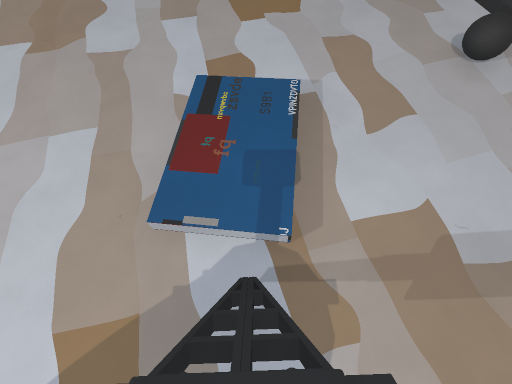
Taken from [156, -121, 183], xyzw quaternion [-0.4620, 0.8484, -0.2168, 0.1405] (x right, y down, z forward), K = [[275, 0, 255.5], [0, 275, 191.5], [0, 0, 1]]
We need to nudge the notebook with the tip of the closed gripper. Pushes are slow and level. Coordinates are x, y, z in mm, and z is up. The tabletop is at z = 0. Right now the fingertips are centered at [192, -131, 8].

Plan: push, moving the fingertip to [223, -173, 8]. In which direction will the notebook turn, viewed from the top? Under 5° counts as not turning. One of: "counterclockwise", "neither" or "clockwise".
counterclockwise
